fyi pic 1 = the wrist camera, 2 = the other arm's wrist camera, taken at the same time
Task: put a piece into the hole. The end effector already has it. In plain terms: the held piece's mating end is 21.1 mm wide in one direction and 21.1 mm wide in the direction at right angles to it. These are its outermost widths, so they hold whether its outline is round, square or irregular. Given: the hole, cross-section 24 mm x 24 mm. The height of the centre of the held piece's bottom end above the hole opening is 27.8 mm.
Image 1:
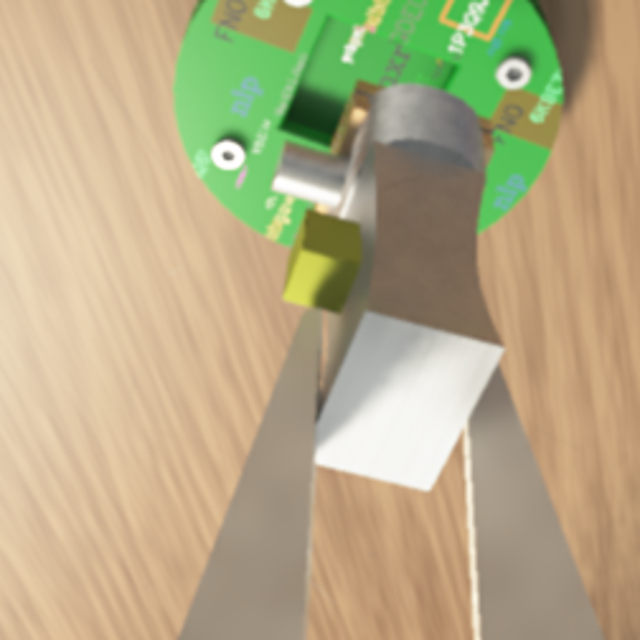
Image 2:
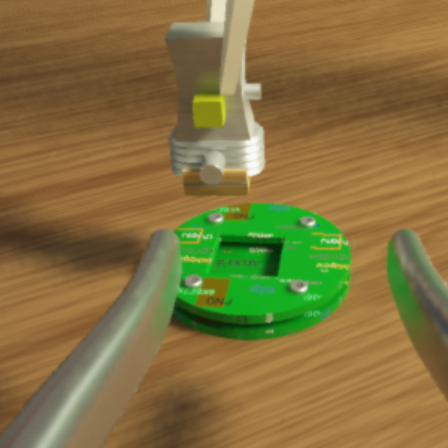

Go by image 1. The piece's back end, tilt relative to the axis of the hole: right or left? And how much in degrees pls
1° left

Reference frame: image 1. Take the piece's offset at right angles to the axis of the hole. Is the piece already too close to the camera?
Yes

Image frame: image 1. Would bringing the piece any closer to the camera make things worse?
Yes

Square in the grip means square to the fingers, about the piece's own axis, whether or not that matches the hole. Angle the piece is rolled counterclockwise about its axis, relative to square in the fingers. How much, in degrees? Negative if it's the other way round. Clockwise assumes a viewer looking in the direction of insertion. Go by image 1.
-19

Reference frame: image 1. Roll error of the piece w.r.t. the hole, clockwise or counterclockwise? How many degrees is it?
5° counterclockwise

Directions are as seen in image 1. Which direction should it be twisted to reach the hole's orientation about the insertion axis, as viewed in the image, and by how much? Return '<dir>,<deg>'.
clockwise,5

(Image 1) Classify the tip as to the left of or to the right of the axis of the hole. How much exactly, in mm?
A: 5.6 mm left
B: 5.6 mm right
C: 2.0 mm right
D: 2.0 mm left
B

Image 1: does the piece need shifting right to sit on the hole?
no
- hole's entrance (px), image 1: x=367, y=97
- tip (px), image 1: x=401, y=152
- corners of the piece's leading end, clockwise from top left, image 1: x=359, y=79, x=486, y=117, x=440, y=219, x=319, y=185
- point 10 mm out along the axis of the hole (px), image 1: x=366, y=127
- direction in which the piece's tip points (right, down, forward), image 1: [0.01, -0.56, 0.83]
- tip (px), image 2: x=219, y=180
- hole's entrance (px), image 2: x=246, y=253
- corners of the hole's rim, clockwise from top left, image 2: x=219, y=233, x=283, y=236, x=276, y=275, x=206, y=272
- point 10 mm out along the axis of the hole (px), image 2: x=245, y=229
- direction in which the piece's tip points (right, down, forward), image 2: [0.04, 0.90, 0.44]
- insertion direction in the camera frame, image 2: [0.03, 0.90, 0.43]
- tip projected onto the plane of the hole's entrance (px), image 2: x=224, y=248
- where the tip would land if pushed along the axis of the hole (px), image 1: x=400, y=64
